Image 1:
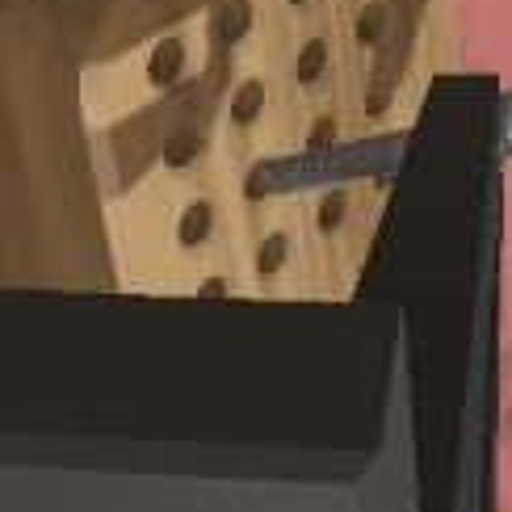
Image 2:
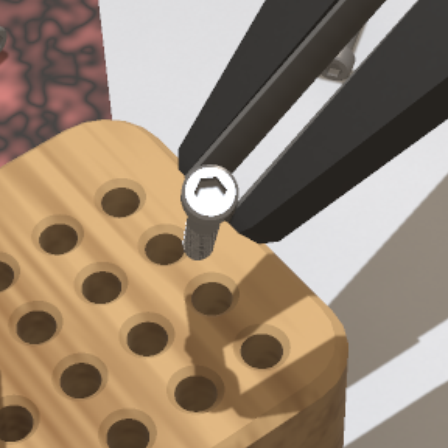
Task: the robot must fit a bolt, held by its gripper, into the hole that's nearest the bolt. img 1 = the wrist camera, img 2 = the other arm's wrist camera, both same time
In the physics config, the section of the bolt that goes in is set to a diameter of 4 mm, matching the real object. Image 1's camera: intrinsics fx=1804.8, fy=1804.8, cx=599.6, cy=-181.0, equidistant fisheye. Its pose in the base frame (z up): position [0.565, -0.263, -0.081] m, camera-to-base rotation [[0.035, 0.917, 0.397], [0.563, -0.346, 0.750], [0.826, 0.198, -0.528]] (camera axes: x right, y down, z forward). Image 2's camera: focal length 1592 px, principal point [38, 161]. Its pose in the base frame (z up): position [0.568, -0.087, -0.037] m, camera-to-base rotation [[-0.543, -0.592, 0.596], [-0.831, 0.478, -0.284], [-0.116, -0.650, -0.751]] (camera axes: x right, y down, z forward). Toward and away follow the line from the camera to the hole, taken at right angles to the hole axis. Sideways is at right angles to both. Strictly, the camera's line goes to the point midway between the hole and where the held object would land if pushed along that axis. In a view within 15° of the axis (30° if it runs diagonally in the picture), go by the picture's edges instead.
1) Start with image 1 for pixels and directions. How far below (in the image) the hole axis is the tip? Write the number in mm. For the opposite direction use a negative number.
-1.0
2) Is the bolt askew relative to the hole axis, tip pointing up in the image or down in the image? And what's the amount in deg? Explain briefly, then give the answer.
Tip at [275, 176]
20 mm back along its center line: [424, 144]
If it were straight, that would be at [421, 239]
The difference has a component of 88.4 px up in the image
At about 10.06 px/mm, that's 88.4 / 10.06 = 8.8 mm
Its back end leans asin(8.8 / 20) = 26° that way, so its tip points down in the image
Final answer: down, 26 deg
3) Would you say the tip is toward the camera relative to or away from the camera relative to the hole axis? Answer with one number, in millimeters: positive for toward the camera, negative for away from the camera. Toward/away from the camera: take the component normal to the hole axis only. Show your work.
Image 1: tip at [275, 176], hole at [187, 147]
Image 2: tip at [198, 245], hole at [211, 294]
Let g be the gap along the axis, d the offset away from image 1's camera, and s the offset downward in image 1
s ≈ -1.0 mm
In image 1 it looks 9.7 mm out along the axis: 0.75 g + 0.66 d = 9.7
In image 2 it looks -1.4 mm across the axis (right is positive): -0.98 d + 0.19 s = -1.4
Solving: g = 11.8 mm, d = 1.2 mm
Final answer: -1.2
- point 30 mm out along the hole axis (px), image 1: [397, 240]
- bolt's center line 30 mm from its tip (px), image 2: [209, 196]
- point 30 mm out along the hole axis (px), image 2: [202, 147]
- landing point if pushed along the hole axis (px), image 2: [201, 299]
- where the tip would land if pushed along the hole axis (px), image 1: [197, 142]
